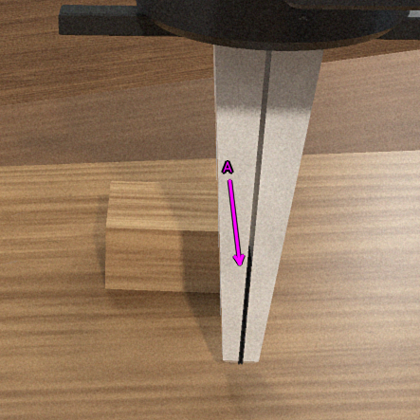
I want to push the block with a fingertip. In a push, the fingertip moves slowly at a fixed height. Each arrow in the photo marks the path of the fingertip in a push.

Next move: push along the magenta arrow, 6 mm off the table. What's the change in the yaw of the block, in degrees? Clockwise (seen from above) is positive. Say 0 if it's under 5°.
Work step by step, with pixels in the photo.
The push goes from (229, 180) to (239, 263).
In the photo, it goes mostly down.
The center of mass is at (174, 235). Projected to the push's height, it's at (174, 250).
The push's line passes right of the center of mass.
Pushing down, right of the center of mass, turns it clockwise.
Answer: 47
